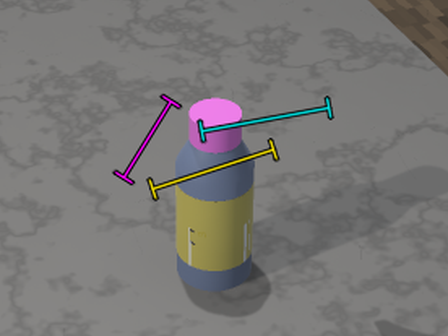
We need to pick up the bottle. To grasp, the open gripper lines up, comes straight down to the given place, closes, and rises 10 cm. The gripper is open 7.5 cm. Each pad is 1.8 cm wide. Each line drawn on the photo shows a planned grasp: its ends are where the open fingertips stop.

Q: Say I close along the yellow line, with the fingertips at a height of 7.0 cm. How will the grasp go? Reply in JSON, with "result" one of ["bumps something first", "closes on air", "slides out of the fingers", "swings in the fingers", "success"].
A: {"result": "success"}
